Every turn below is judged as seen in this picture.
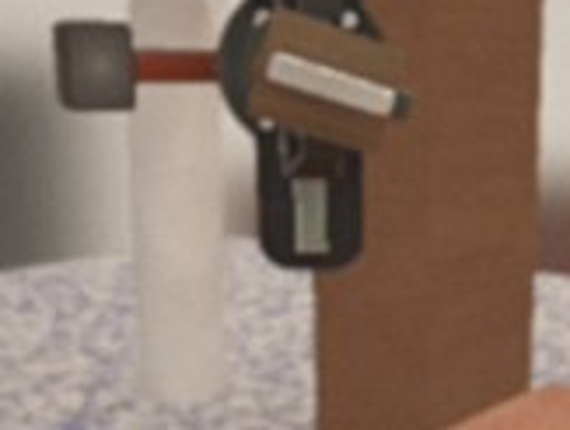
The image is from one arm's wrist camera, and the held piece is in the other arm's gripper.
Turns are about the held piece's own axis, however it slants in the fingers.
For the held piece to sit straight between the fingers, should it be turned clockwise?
No

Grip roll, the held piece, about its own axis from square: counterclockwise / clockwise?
Clockwise
